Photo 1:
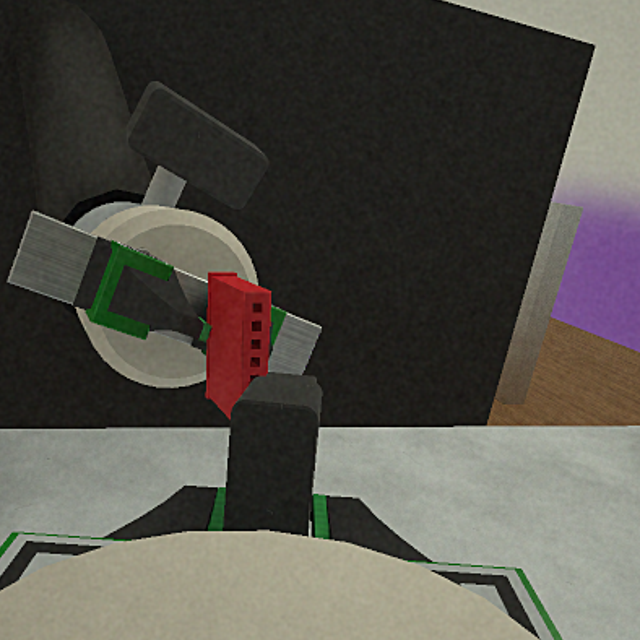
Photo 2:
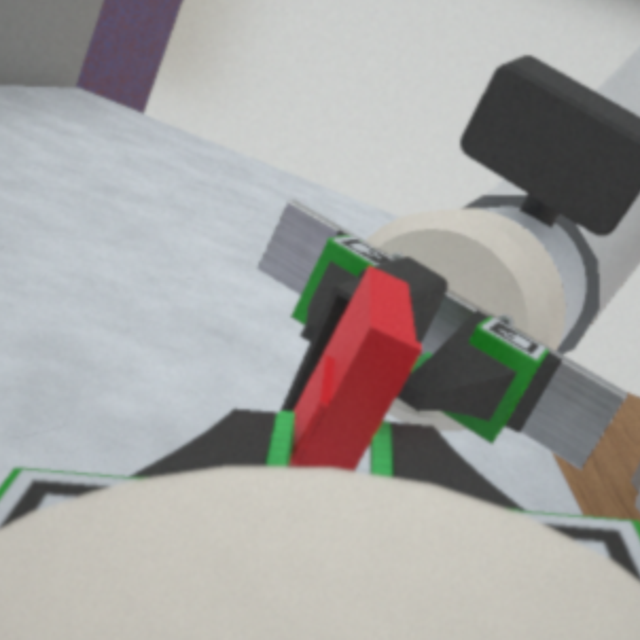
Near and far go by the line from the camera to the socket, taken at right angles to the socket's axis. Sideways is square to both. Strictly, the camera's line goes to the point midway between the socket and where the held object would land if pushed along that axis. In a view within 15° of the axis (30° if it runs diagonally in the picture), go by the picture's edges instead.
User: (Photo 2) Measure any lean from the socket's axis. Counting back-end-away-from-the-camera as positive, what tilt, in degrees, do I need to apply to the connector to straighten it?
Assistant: 20 degrees
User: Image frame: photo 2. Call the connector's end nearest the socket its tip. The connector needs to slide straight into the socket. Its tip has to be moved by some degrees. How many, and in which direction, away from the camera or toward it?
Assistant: 20 degrees, toward the camera.
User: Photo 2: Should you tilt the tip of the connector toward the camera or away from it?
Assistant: toward
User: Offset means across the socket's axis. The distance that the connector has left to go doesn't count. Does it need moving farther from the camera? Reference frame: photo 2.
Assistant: Yes.
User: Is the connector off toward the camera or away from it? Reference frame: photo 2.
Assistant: toward
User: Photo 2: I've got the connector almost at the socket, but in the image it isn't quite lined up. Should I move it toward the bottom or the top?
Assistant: bottom
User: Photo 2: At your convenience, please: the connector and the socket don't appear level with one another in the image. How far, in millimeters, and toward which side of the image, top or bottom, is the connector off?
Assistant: Toward the top, 1 mm
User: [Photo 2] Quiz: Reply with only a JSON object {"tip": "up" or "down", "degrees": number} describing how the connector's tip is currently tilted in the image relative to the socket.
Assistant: {"tip": "up", "degrees": 21}
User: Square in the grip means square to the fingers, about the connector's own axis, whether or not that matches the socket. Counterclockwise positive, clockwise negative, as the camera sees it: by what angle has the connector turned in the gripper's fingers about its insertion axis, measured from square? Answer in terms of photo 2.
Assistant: -21°
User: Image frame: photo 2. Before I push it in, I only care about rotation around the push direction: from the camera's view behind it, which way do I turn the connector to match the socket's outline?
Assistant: Counterclockwise
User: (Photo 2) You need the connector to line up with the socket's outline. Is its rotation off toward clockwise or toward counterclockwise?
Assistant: It's off toward clockwise.
